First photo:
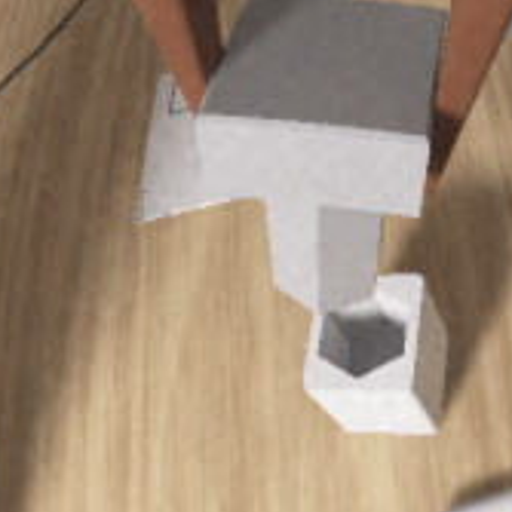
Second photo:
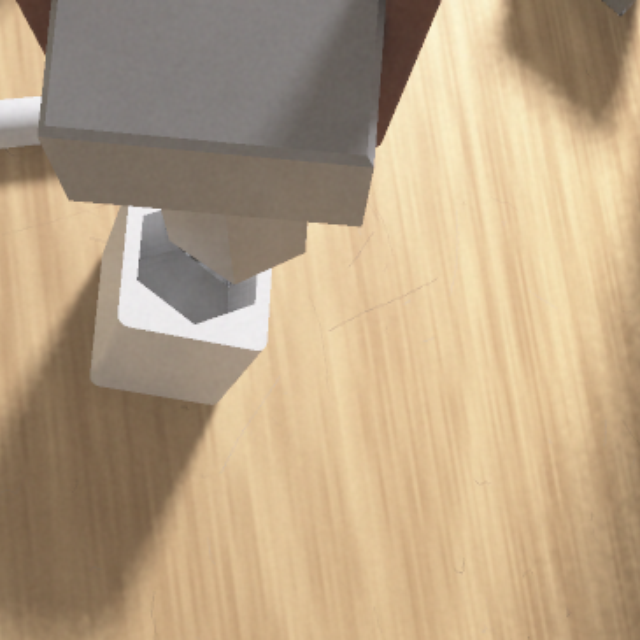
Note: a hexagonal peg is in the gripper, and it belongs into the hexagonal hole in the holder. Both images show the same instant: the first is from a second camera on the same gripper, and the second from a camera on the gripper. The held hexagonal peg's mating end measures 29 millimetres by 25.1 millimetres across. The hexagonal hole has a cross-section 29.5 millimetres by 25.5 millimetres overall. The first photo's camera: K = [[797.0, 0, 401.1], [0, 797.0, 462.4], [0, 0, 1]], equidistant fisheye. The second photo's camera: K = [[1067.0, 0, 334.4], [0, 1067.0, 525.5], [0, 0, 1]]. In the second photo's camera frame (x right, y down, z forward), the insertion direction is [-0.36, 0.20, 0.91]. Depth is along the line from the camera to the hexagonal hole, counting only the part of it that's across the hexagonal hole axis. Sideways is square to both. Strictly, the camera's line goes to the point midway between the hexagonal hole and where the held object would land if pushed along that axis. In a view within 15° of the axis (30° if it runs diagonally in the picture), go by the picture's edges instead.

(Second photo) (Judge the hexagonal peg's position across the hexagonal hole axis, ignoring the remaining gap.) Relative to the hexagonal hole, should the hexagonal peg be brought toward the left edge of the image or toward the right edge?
It should be brought toward the left edge.

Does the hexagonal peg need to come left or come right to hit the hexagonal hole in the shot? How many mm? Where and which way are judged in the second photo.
Left, 1.9 mm

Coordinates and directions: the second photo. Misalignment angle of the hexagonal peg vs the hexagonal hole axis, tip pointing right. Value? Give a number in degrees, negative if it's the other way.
13

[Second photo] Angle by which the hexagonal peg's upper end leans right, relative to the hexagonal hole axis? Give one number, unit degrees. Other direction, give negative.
-13

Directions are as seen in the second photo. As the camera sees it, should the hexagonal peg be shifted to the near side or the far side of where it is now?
the far side

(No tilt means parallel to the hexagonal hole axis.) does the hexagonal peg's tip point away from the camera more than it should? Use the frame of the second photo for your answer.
yes

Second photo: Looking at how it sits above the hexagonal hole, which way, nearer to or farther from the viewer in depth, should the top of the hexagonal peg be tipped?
Away from the viewer
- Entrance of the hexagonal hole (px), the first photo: (362, 331)
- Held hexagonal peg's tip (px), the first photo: (328, 268)
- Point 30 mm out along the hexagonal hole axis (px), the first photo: (328, 281)
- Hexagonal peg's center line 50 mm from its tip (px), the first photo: (329, 124)
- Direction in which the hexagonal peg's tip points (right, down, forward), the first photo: [-0.08, 0.37, 0.92]
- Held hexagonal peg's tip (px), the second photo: (240, 209)
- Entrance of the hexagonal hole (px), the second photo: (199, 260)
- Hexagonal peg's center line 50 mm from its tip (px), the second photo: (227, 68)
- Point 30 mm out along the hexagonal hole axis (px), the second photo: (238, 191)
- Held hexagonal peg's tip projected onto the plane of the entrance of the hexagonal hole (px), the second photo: (201, 276)
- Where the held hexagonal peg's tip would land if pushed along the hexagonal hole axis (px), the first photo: (362, 319)
